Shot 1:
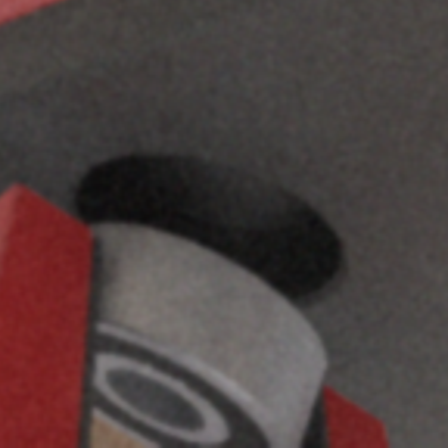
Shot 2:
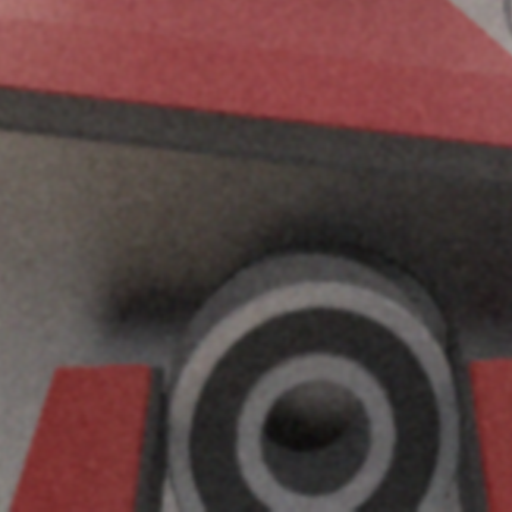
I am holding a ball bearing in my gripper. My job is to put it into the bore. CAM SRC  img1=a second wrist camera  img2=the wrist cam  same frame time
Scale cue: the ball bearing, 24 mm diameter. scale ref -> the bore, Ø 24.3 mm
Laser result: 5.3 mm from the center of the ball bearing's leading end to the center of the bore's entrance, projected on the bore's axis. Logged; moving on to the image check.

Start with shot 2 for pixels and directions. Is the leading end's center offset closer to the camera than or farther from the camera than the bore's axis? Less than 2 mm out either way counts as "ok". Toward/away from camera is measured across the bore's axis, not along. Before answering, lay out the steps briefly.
Shot 2: leading end at (305,397), bore at (322,378)
Shot 1: leading end at (193,308), bore at (204,238)
Let g be the gap along the axis, d the offset away from shot 2's camera, and s the offset to the right in shot 2
s ≈ -1.5 mm
In shot 2 it looks 1.5 mm out along the axis: 0.49 g + 0.87 d + 0.01 s = 1.5
In shot 1 it looks 5.6 mm out along the axis: 0.89 g - 0.37 d - 0.26 s = 5.6
Solving: g = 5.3 mm, d = -1.3 mm
Answer: ok

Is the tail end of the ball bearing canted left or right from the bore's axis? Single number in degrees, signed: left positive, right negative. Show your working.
Leading end at (305,397)
10 mm back along its center line: (319,448)
If it were straight, that would be at (305,468)
The difference has a component of 13.8 px right
At about 12.72 px/mm, that's 13.8 / 12.72 = 1.1 mm
Its tail end leans asin(1.1 / 10) = 6° that way, so its leading end points left
Answer: -6

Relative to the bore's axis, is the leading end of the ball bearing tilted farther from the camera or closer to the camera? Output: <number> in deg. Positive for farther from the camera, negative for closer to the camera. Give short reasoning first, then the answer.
Leading end at (305,397)
10 mm back along its center line: (319,448)
If it were straight, that would be at (305,468)
The difference has a component of 18.0 px closer to the camera
At about 12.29 px/mm, that's 18.0 / 12.29 = 1.5 mm
Its tail end leans asin(1.5 / 10) = 9° that way, so its leading end points farther from the camera
Answer: +9
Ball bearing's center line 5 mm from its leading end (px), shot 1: (170,364)
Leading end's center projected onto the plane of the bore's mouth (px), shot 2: (306,364)
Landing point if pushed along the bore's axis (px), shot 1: (207,249)

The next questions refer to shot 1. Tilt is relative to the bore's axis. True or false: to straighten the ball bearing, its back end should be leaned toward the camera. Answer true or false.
true

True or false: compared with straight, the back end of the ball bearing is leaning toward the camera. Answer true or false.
false
